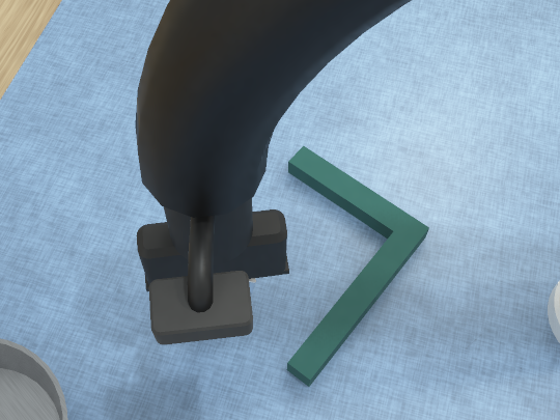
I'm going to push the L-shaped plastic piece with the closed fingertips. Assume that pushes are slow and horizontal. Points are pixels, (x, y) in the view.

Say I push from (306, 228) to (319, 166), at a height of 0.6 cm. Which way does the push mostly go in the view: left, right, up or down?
up

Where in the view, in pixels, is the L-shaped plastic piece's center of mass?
(354, 252)

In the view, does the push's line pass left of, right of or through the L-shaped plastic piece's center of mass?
Left of it

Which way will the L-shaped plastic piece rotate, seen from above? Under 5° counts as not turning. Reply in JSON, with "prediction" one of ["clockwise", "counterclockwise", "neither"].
{"prediction": "clockwise"}
